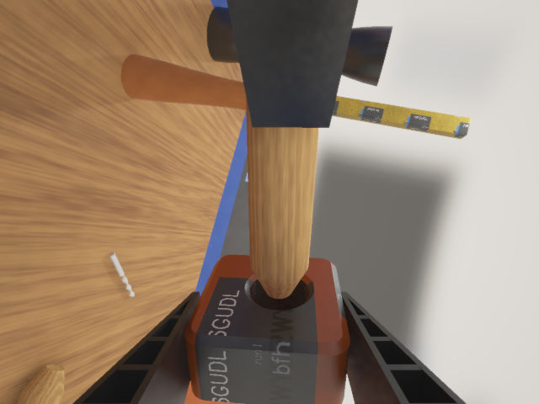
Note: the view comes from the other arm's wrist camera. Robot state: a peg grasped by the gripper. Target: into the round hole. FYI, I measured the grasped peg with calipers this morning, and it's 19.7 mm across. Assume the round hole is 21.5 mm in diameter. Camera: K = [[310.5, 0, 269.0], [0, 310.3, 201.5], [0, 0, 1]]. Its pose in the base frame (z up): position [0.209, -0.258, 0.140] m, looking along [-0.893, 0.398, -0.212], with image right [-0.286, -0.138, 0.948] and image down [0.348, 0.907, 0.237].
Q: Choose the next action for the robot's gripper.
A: Swing the peg's back end 5° farther from the camera, pivoting on its leading end. Shift the peg 2.3 mm farther from the camera. Then push it straight in.
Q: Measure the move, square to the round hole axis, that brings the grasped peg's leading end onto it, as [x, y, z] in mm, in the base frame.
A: [-2.3, 0.1, -0.4]
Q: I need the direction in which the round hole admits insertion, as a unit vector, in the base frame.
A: [0.00, 0.99, 0.15]
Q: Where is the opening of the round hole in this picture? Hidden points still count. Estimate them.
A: (279,286)
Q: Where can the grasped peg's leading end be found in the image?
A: (278,289)
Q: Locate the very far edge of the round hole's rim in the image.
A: (279,269)
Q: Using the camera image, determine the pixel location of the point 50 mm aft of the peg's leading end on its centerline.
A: (282,151)
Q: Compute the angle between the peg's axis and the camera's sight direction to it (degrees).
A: 48°
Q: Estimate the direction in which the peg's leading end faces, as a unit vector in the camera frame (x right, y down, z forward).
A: [-0.01, 0.90, 0.44]
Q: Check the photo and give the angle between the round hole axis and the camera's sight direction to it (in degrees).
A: 54°
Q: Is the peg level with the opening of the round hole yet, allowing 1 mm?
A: Yes
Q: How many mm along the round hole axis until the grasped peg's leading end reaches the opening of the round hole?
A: 0.5 mm
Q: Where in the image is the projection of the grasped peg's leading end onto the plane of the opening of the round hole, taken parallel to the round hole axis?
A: (278,290)
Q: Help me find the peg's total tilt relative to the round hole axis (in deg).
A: 5°
